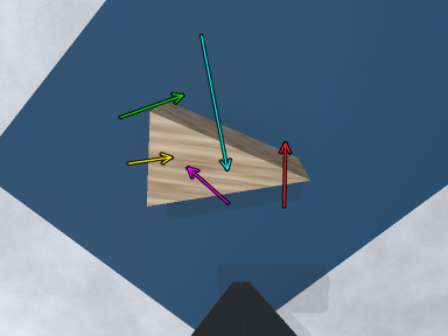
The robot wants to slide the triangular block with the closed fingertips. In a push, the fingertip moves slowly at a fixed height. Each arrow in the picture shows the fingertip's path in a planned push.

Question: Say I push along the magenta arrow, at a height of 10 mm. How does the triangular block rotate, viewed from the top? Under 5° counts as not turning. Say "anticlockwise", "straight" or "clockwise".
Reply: clockwise
